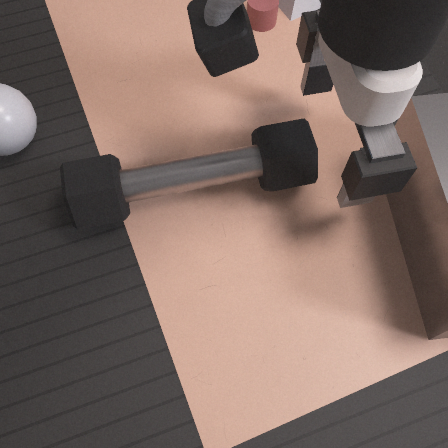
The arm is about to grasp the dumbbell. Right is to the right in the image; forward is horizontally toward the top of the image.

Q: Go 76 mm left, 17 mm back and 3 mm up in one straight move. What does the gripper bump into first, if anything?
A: Nothing
